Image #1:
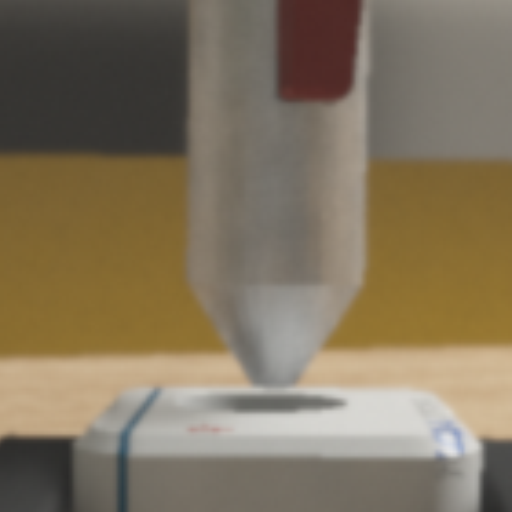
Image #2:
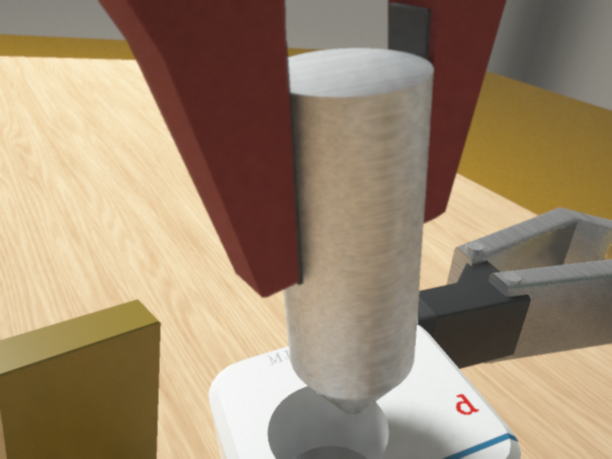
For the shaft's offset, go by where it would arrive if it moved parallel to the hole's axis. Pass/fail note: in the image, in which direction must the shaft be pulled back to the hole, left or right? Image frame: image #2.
Left
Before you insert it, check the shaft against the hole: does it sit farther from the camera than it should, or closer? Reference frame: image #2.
Farther
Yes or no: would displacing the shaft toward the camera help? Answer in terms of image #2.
Yes
